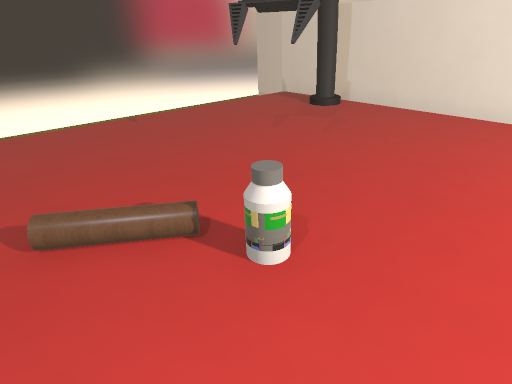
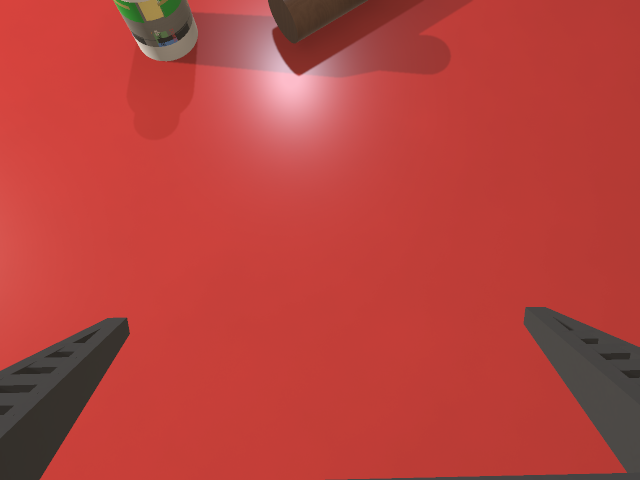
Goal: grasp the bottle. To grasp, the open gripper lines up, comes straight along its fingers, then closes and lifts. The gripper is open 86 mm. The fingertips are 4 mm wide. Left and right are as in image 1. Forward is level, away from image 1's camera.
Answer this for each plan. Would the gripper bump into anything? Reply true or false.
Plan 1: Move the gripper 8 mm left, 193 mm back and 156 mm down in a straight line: false
